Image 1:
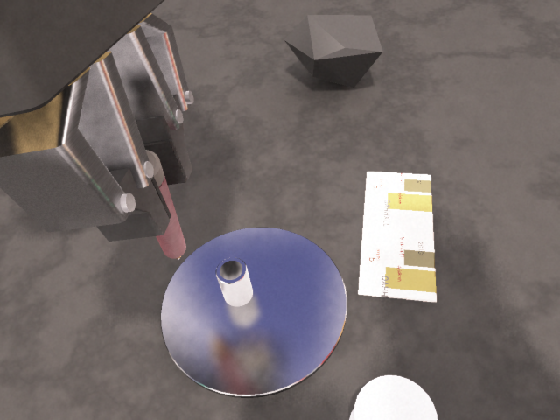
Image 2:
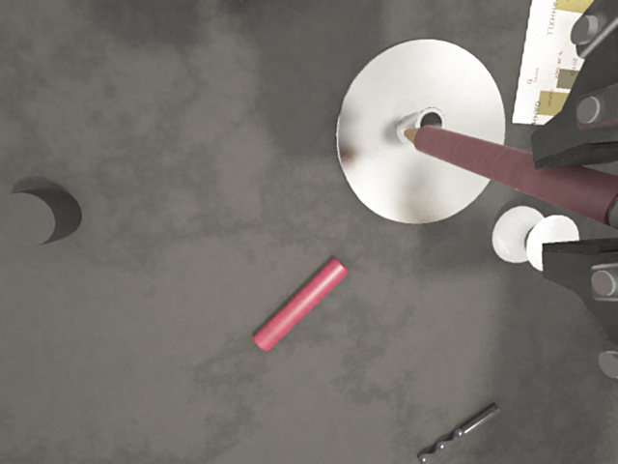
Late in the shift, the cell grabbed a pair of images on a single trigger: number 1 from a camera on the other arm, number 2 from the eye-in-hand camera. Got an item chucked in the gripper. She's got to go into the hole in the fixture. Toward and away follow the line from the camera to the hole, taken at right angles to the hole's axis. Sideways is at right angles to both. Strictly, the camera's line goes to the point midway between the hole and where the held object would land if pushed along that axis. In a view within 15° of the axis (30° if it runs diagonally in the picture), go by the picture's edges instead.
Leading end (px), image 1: [178, 258]
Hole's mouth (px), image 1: [231, 270]
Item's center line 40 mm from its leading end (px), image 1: [167, 229]
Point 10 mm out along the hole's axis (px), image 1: [227, 259]
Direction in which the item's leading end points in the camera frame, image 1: [-0.09, 0.38, 0.92]
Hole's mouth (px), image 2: [431, 124]
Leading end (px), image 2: [401, 130]
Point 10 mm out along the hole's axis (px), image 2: [441, 121]
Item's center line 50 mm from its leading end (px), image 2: [491, 160]
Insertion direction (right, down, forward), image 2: [-0.14, -0.20, 0.97]
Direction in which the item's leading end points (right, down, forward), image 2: [-0.33, -0.45, 0.83]
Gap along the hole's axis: 16.5 mm
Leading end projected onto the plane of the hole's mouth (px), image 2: [387, 134]
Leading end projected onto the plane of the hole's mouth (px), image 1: [186, 276]
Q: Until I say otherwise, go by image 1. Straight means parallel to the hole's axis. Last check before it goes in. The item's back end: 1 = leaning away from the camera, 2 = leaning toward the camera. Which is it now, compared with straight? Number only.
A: 2
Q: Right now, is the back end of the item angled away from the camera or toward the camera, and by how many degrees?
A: Toward the camera, 20 degrees
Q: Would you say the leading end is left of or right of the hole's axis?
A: Left
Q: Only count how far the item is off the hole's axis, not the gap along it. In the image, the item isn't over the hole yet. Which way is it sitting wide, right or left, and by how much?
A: Left, 21.9 mm
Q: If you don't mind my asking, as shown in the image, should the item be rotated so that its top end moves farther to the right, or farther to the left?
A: Its top end should move 2° farther to the left.
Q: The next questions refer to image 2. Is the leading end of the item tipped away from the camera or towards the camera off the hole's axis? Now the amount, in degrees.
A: Towards, 8°
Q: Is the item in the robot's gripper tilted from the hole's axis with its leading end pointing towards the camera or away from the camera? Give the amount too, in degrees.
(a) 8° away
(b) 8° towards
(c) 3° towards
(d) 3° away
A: b
